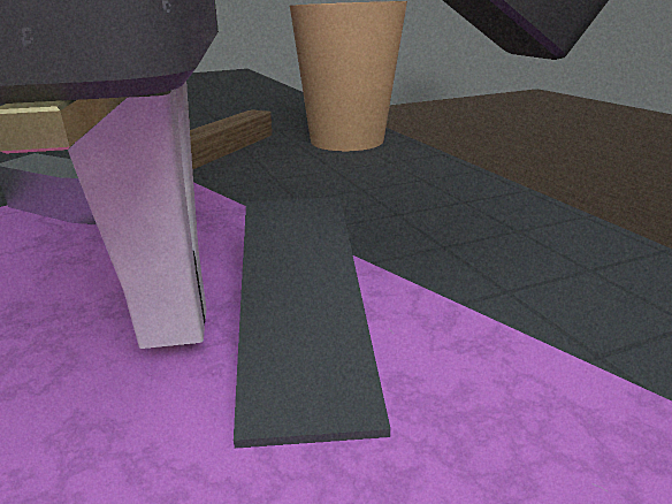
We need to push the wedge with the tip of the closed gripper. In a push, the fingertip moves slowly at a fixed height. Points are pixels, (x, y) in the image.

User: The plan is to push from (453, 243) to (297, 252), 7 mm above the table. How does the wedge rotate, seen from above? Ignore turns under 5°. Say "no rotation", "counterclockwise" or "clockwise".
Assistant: counterclockwise
